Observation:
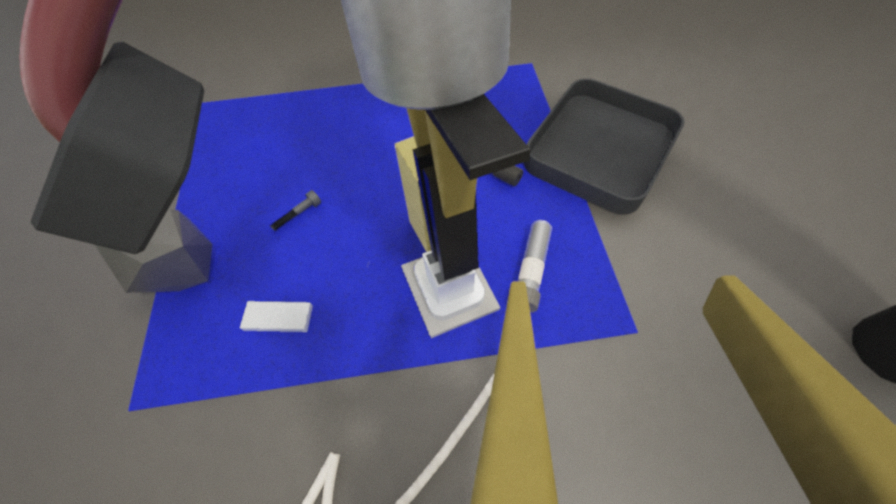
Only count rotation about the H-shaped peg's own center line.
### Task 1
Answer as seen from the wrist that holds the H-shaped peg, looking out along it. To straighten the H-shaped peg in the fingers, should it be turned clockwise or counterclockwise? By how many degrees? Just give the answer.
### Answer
0°
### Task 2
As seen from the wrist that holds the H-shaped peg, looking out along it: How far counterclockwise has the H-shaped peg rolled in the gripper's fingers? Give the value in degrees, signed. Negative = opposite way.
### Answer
0
